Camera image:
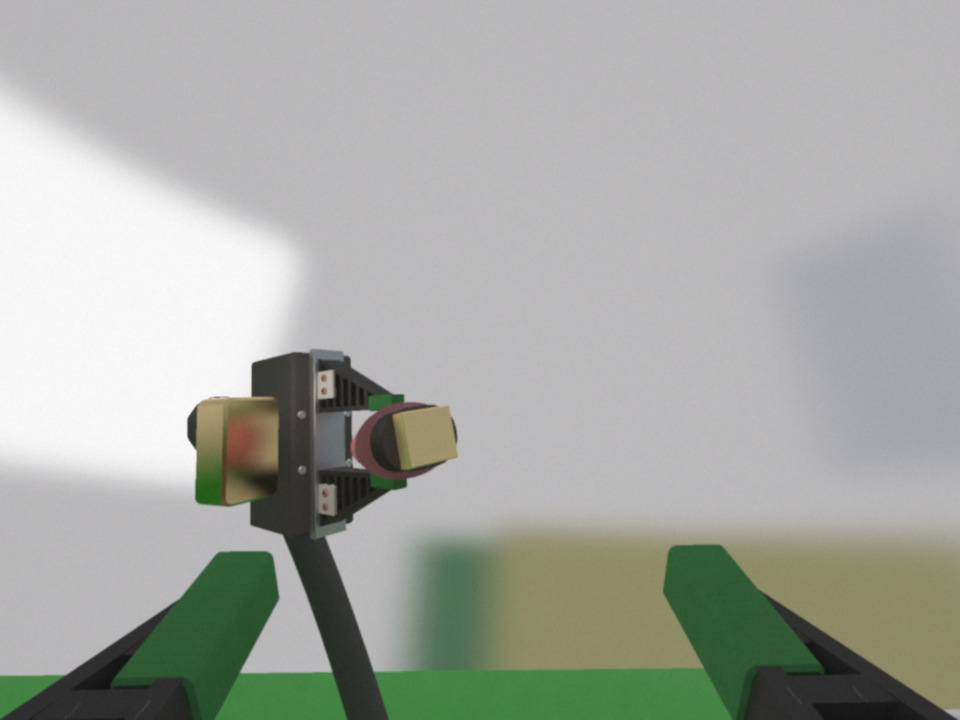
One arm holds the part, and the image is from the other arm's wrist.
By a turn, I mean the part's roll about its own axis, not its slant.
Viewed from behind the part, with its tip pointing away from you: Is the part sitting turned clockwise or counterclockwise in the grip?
Clockwise
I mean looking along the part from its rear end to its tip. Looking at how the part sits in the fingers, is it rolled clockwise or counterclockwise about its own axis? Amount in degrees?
Clockwise, 6 deg
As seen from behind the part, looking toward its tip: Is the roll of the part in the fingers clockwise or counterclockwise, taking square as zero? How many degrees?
Clockwise, 6 deg
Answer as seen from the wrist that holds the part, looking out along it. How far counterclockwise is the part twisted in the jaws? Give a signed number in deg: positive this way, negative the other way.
-6
